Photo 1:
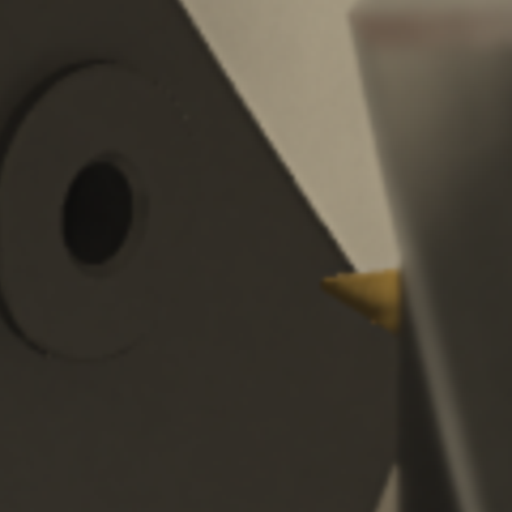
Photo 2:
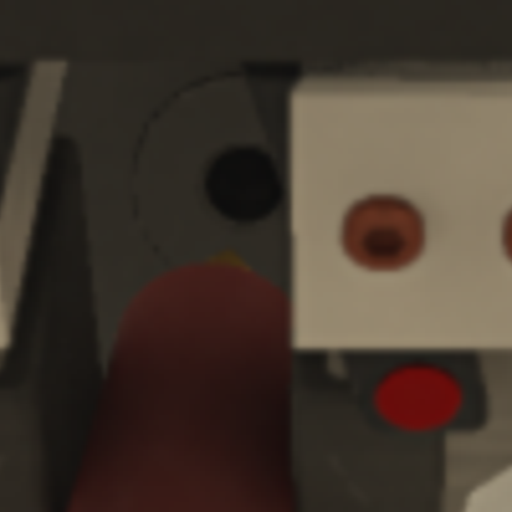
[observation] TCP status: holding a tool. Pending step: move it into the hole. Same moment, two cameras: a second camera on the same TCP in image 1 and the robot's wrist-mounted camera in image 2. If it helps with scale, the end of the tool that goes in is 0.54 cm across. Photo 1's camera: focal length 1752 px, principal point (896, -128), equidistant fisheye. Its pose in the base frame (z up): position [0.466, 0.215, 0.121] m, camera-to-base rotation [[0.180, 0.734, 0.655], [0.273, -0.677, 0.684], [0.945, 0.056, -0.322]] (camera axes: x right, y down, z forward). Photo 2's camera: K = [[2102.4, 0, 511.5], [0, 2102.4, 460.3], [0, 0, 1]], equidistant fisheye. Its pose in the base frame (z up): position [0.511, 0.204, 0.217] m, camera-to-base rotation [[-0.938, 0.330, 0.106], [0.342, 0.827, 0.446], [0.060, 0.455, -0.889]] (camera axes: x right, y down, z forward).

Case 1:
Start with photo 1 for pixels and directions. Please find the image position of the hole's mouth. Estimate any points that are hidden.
(106, 215)

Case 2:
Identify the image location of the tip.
(324, 284)

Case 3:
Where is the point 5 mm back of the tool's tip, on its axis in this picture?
(389, 298)

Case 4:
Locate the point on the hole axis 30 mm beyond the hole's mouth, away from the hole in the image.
(461, 293)

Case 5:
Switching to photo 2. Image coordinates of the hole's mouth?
(244, 188)

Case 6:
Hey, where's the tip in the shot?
(229, 251)

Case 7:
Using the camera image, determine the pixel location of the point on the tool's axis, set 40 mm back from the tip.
(191, 477)

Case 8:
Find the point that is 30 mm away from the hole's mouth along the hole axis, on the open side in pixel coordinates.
(222, 317)

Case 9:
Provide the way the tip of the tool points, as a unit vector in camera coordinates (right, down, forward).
[-0.06, -0.45, 0.89]

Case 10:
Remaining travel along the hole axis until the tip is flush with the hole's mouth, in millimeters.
21 mm

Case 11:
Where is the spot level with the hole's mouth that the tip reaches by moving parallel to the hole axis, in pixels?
(244, 168)

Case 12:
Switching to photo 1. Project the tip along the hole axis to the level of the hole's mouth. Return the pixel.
(88, 228)

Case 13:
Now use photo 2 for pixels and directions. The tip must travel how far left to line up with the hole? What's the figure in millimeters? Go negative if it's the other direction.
0

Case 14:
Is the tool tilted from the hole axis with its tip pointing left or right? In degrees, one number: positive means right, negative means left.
0

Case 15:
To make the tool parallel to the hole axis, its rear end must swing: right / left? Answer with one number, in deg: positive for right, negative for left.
0

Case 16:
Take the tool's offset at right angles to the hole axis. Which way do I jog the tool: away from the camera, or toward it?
away

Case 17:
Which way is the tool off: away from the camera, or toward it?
toward

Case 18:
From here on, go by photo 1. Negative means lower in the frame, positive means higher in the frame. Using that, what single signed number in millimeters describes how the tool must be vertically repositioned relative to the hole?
+1 mm
